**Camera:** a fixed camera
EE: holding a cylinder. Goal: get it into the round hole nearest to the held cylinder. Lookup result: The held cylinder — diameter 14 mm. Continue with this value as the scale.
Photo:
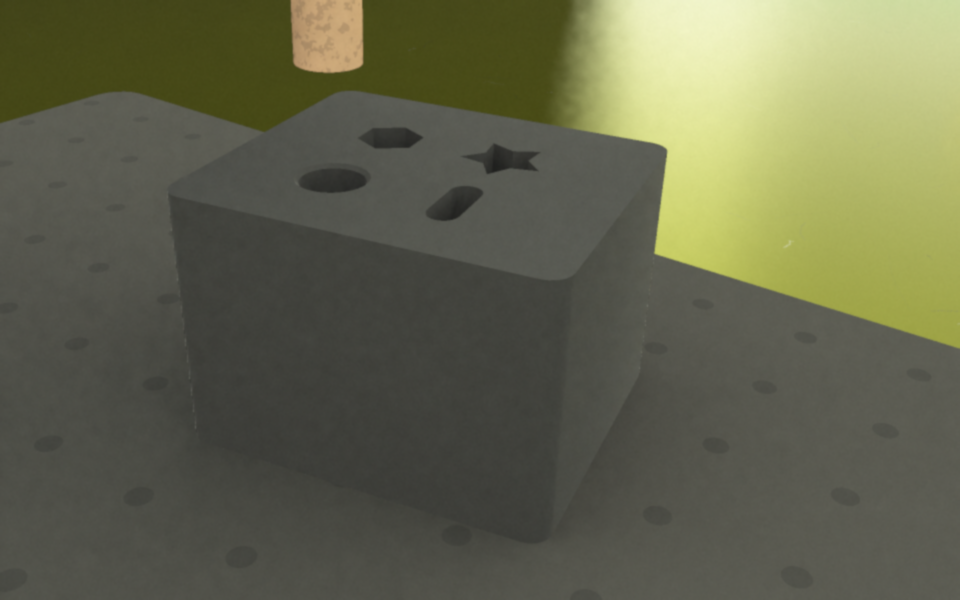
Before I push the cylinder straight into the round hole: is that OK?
Yes. It's lined up and straight, so push it straight in.
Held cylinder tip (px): (328, 62)
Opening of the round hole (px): (332, 177)
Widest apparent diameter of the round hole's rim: 68 px
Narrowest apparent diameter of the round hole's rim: 26 px
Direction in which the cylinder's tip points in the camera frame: [-0.04, 0.87, 0.49]
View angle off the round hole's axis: 67 degrees
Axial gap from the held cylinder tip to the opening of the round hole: 25.3 mm
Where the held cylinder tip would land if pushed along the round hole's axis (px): (332, 177)
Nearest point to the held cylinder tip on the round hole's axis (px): (328, 61)
